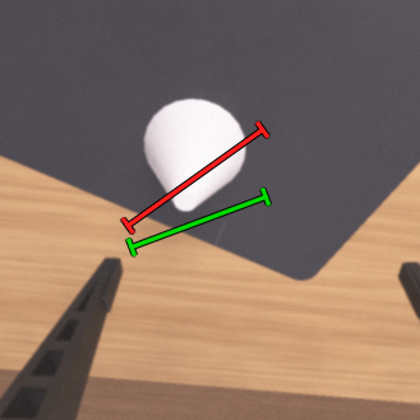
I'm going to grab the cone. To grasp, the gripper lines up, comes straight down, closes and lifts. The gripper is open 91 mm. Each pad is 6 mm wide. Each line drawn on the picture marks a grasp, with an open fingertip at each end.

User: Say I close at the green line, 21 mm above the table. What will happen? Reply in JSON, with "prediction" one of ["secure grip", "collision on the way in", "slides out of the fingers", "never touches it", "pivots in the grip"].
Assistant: {"prediction": "never touches it"}
